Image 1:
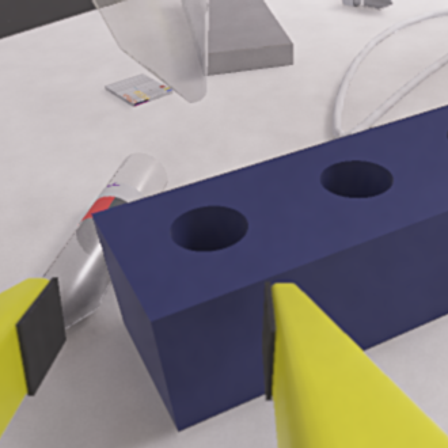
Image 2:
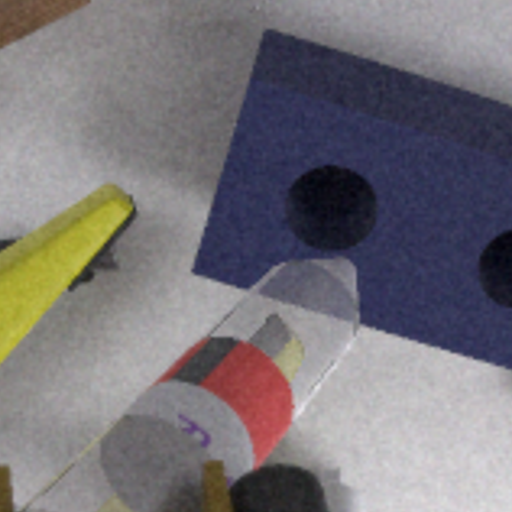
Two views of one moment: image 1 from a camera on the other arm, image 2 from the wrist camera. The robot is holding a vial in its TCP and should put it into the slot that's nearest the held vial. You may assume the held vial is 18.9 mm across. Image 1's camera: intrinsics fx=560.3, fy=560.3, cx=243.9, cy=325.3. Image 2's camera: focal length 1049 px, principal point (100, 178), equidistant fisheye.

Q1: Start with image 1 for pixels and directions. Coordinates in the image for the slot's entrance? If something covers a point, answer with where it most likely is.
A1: (209, 227)
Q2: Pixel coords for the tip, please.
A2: (196, 95)
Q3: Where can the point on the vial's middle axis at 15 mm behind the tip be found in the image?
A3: (166, 30)
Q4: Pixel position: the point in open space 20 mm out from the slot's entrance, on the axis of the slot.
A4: (199, 153)
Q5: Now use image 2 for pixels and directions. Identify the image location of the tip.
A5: (343, 270)
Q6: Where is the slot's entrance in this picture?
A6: (331, 209)
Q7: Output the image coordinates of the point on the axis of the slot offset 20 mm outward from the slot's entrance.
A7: (329, 252)
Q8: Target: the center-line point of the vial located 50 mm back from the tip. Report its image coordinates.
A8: (214, 415)
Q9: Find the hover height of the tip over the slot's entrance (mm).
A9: 31.4 mm
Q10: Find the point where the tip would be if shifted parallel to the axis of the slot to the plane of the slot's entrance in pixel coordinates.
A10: (345, 199)
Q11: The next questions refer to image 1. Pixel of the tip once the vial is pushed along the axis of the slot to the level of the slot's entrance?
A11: (211, 219)
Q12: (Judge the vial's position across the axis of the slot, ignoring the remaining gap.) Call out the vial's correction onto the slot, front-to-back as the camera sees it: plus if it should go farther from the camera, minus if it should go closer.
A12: -3.6 mm
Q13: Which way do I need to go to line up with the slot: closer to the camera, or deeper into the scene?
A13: Closer to the camera.
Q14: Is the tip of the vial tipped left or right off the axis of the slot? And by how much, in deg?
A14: Right, 16.5°
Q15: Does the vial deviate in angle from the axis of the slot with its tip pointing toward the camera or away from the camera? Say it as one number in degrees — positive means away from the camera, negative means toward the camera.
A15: 12.3
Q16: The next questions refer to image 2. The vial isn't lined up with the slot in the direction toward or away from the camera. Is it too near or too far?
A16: Too near
